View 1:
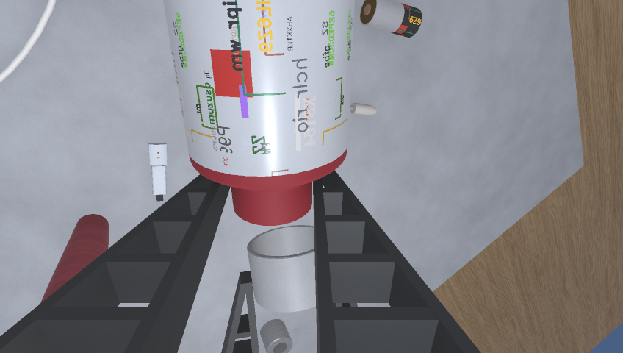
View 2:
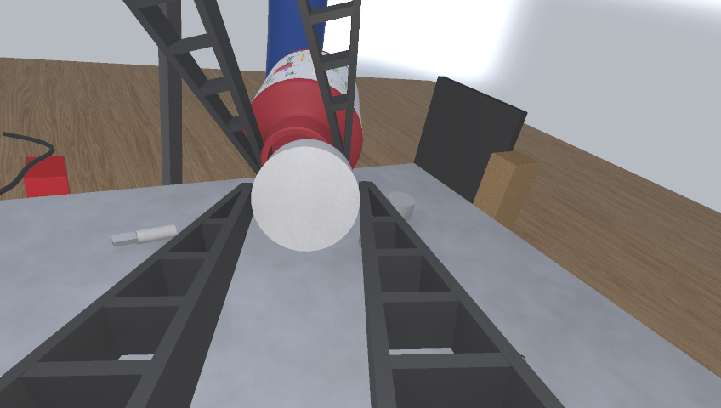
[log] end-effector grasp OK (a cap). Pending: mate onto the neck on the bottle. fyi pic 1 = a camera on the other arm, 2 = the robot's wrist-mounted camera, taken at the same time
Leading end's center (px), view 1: [288, 239]
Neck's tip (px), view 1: [273, 204]
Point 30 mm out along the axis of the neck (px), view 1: [276, 262]
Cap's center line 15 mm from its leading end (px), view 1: [292, 271]
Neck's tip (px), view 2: [297, 162]
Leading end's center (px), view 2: [308, 185]
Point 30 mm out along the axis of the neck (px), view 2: [290, 198]
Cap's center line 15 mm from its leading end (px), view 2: [307, 194]
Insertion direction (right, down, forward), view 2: [-0.02, -0.51, 0.86]
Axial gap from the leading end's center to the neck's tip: 19.4 mm
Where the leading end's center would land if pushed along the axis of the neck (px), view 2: [311, 164]
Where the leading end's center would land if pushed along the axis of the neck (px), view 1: [287, 201]
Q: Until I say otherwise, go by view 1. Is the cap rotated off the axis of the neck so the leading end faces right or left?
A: Left
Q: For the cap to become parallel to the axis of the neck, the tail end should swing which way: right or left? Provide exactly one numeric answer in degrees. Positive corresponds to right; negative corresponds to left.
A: -5
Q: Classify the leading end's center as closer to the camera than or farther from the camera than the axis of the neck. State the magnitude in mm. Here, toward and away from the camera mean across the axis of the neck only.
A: 1.4 mm farther
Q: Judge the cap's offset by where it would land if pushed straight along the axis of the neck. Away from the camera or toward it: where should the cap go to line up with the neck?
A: Toward it
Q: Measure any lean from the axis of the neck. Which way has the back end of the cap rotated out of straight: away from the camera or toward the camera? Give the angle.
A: Toward the camera, 16°
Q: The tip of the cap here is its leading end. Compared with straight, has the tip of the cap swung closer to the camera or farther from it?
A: farther
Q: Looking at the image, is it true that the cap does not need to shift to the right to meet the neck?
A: Yes
